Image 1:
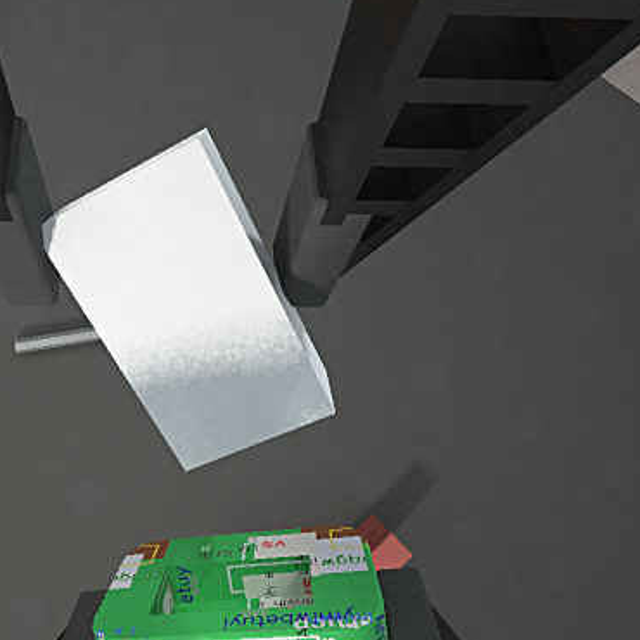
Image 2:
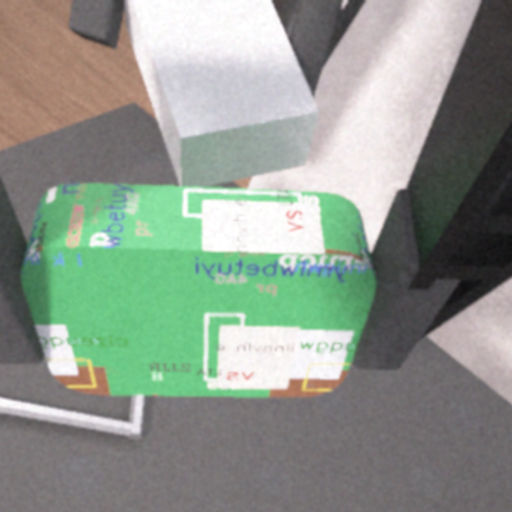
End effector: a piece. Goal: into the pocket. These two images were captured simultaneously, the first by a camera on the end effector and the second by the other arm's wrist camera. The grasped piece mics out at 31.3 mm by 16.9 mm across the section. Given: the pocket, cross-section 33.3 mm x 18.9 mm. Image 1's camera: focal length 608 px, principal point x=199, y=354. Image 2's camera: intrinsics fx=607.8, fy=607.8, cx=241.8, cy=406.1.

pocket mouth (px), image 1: x=233, y=583
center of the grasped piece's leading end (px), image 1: x=257, y=420
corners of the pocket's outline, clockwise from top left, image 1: x=166, y=566, x=309, y=554, x=313, y=604, x=148, y=615
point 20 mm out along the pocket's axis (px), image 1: x=218, y=497
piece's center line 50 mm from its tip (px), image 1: x=132, y=196
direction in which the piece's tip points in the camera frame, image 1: [0.47, 0.81, 0.34]
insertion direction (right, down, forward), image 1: [0.16, 0.97, 0.17]
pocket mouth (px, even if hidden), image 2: x=199, y=260
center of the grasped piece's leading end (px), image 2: x=247, y=153
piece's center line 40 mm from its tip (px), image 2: x=198, y=25
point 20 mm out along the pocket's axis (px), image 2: x=200, y=194
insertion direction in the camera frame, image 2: [0.03, 0.83, -0.55]
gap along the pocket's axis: 35.6 mm
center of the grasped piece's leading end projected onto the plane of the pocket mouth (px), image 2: x=254, y=262
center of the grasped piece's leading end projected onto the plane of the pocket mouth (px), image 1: x=282, y=579

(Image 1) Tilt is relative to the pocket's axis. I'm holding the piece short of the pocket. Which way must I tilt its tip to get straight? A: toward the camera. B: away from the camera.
A

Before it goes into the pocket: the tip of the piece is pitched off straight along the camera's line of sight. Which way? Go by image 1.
Away from the lens

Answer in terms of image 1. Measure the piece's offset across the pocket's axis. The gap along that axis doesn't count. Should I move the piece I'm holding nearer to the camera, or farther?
I should move it farther.

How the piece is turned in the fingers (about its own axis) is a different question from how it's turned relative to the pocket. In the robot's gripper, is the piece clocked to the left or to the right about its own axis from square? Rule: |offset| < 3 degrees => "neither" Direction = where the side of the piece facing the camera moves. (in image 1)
left

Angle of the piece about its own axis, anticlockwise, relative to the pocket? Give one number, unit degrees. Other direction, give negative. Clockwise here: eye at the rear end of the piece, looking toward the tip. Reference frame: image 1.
-2

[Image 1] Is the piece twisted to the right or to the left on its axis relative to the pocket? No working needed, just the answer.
left

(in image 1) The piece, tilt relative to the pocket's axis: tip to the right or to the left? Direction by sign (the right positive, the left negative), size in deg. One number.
+19

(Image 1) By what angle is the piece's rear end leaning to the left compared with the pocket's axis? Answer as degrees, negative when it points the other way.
+19
